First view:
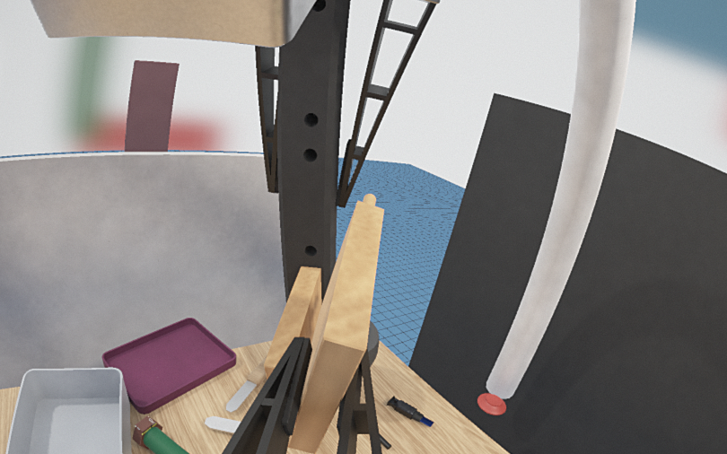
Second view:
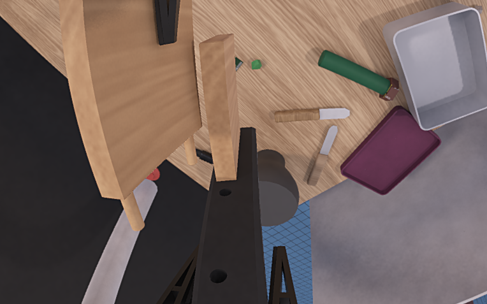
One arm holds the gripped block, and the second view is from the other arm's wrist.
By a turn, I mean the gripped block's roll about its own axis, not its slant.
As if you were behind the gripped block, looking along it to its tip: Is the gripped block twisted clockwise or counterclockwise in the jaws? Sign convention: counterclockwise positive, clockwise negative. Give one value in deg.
-22

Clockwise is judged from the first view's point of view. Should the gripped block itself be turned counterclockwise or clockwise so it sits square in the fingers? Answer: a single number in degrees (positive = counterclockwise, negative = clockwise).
22
